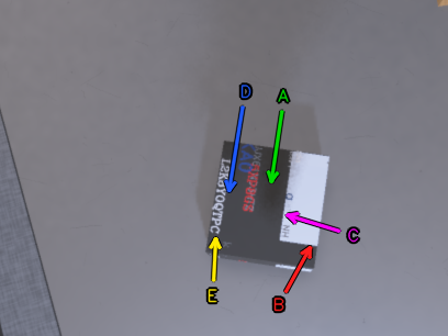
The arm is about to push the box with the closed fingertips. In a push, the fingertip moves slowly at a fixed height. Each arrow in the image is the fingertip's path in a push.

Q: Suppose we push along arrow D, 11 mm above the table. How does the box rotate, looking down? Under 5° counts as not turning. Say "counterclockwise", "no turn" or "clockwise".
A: counterclockwise
